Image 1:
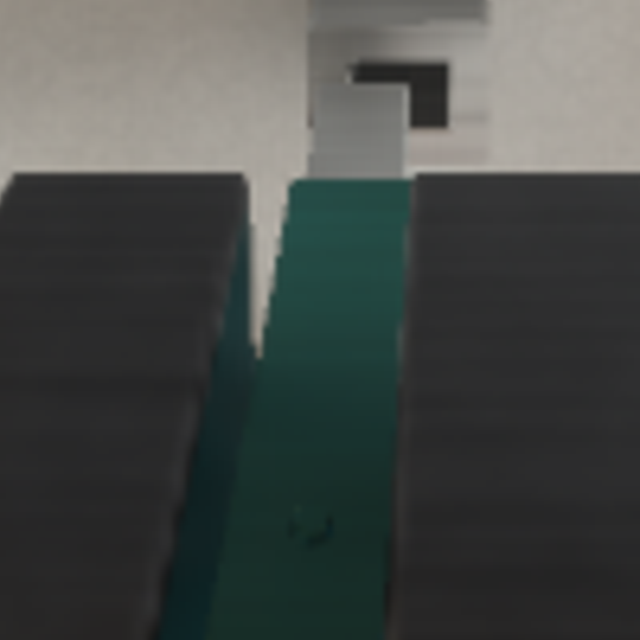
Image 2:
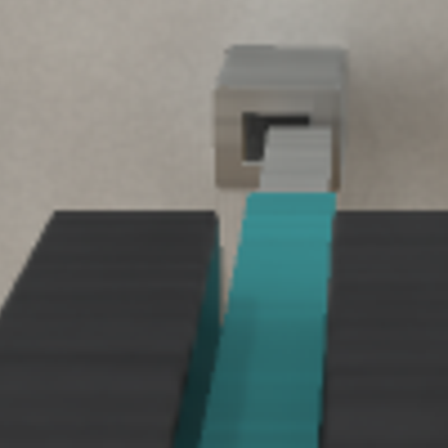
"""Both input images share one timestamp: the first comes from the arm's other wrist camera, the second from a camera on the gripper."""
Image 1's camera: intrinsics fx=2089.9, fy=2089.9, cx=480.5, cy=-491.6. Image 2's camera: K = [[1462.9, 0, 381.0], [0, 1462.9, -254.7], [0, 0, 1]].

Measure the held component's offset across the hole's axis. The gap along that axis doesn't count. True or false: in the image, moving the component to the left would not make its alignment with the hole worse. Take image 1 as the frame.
False

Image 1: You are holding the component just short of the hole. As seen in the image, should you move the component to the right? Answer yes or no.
Yes

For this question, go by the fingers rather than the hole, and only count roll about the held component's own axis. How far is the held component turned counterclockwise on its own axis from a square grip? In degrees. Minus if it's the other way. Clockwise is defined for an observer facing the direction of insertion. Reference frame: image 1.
0

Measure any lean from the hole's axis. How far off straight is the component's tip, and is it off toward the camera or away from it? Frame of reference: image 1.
2°, away from the camera

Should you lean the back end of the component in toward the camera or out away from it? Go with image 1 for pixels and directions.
away

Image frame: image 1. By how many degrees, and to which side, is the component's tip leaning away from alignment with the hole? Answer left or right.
2 degrees, right

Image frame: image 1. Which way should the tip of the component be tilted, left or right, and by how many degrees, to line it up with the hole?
Left, 2 degrees
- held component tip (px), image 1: [364, 109]
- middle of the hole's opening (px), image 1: [399, 96]
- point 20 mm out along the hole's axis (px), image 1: [398, 344]
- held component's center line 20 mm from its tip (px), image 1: [338, 348]
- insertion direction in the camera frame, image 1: [-0.04, -0.26, 0.97]
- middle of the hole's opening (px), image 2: [277, 139]
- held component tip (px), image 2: [299, 146]
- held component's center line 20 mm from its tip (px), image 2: [281, 309]
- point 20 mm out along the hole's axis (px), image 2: [242, 287]
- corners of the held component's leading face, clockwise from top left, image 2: [268, 125], [330, 125], [331, 167], [269, 167]
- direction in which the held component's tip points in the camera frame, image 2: [0.00, -0.22, 0.98]
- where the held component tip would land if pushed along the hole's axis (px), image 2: [301, 139]
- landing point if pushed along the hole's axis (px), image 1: [365, 97]

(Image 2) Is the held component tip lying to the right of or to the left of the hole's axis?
right
